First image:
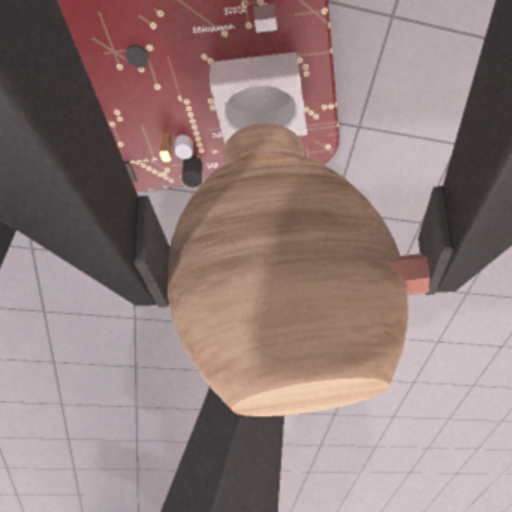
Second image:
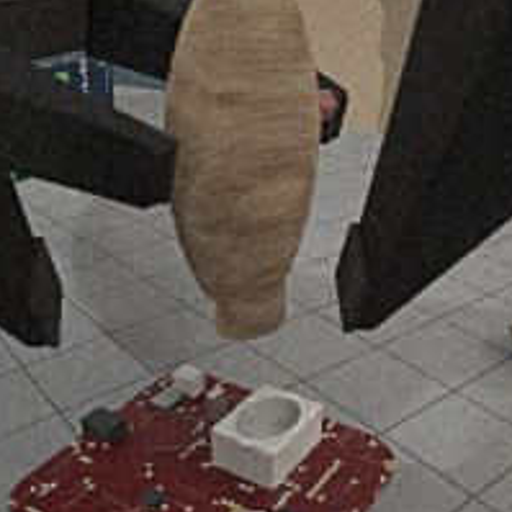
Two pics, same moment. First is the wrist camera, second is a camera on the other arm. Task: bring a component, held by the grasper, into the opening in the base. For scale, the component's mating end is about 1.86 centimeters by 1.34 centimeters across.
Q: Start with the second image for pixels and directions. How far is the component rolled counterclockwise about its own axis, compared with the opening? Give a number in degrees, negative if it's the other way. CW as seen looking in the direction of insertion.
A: -5

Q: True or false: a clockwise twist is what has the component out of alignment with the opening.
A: True
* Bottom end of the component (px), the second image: [250, 325]

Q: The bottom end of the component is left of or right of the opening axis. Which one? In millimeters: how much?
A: Left, 3 mm

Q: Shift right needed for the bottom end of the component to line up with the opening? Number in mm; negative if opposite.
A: 3
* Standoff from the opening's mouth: 23 mm
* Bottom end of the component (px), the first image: [262, 148]
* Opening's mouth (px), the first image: [260, 111]
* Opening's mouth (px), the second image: [267, 415]

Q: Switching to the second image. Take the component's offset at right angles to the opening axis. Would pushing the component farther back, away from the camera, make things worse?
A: Yes

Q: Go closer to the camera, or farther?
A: Closer.
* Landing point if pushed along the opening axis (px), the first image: [260, 94]

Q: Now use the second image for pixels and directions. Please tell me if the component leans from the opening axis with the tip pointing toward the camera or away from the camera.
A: Toward
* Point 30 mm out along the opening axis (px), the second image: [265, 304]

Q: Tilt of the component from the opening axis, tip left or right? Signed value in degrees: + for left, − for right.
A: 1

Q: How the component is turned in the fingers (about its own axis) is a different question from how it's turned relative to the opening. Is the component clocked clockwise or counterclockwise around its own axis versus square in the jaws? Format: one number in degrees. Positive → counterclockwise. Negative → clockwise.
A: 0
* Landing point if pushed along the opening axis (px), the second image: [253, 408]
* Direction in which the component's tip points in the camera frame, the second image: [0.00, 0.86, 0.51]
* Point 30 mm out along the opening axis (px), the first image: [264, 182]
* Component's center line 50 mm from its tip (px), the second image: [249, 99]
